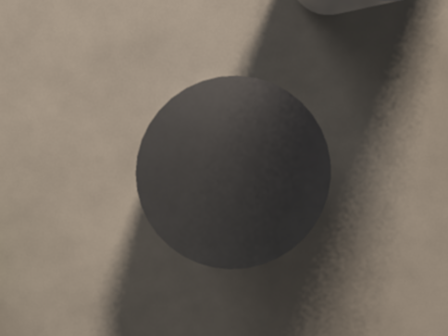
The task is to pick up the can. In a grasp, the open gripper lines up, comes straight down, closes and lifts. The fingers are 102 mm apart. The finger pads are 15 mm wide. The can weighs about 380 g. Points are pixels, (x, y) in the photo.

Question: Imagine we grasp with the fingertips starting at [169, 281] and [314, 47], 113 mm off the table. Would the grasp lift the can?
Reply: No
